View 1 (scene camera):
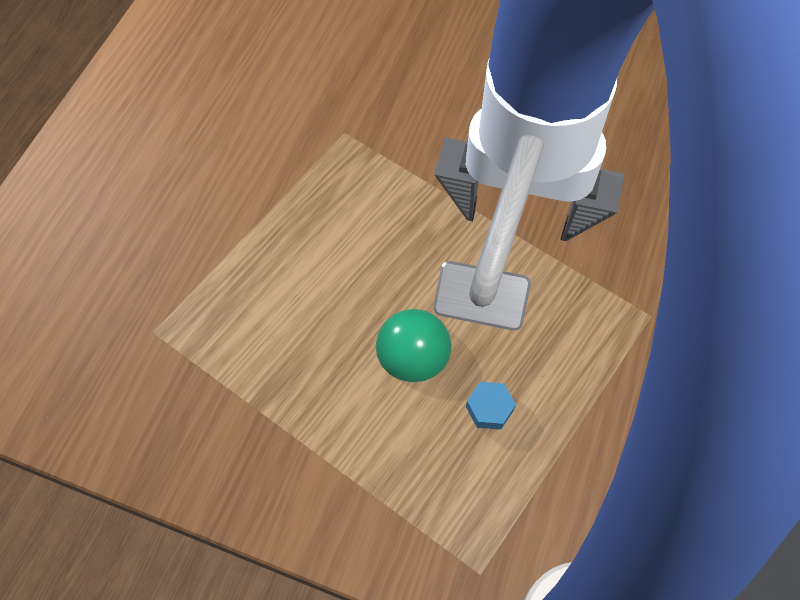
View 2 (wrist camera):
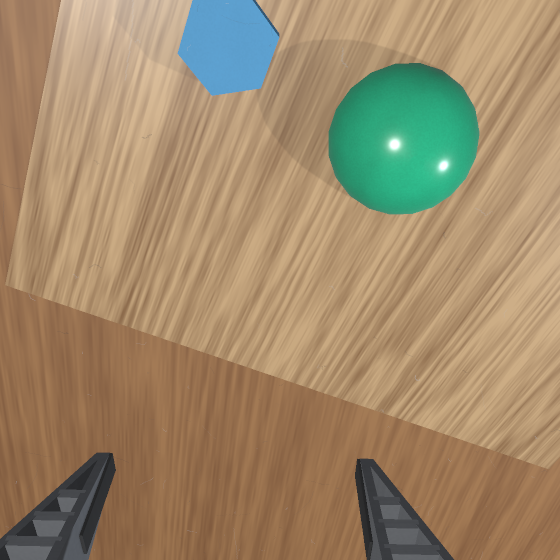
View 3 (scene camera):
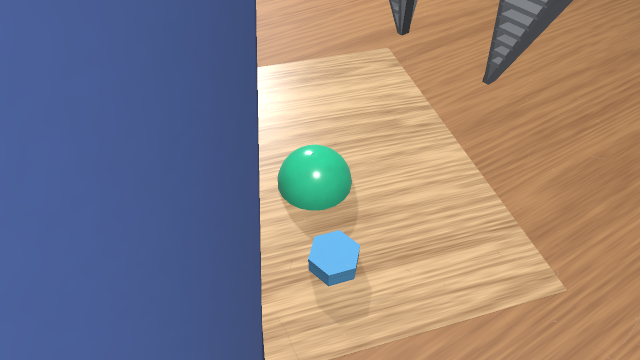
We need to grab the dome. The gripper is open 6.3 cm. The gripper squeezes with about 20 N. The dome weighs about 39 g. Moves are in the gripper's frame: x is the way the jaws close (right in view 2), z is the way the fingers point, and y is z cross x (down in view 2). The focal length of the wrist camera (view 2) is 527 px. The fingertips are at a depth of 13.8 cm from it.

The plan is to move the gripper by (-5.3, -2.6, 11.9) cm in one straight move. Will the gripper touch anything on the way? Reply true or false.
false
